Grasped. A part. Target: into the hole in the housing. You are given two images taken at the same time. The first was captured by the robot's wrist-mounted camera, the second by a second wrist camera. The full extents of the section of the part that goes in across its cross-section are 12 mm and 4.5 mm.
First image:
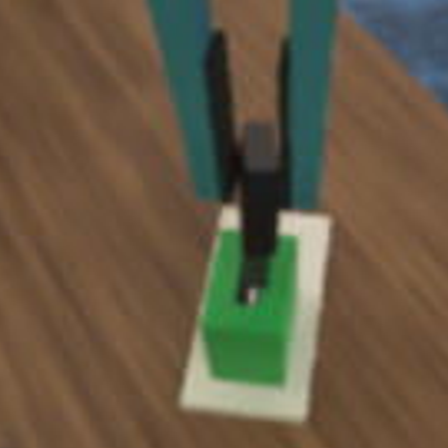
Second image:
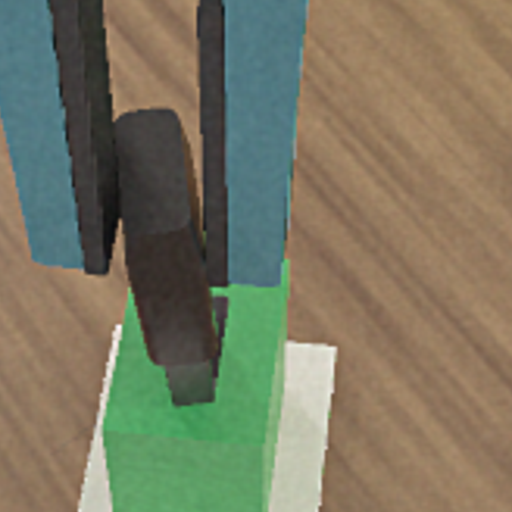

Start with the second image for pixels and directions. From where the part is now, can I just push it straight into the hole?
Not yet. Swing the part's tail end 4 degrees to the right and 6 degrees further from the camera, pivoting on its tip. Roll it 13 degrees clockwise, as seen from its tail end. Move the part 1.1 mm to the right and 2.3 mm further from the camera. Then slide it straight in.

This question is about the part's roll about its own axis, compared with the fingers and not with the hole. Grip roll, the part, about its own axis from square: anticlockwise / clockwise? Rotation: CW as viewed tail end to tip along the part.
anticlockwise

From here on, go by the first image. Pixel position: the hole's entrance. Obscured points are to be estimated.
[250, 278]

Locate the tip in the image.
[255, 267]

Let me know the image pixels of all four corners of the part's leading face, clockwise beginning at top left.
[242, 245], [263, 244], [268, 289], [246, 290]

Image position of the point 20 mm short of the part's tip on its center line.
[258, 200]

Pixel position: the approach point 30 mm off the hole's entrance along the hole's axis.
[242, 188]

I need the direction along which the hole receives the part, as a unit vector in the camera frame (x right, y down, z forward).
[0.00, 0.56, 0.83]

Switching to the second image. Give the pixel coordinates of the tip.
[188, 355]

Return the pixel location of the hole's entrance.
[198, 341]

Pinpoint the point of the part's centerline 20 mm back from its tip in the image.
[168, 255]

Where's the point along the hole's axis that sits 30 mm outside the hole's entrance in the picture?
[190, 153]

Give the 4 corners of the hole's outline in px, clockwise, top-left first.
[182, 291], [230, 296], [215, 393], [165, 388]

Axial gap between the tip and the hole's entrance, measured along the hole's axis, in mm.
0.9 mm

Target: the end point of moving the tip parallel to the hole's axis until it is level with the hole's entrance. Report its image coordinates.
[189, 360]

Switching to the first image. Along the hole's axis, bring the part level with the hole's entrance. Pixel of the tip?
[255, 269]
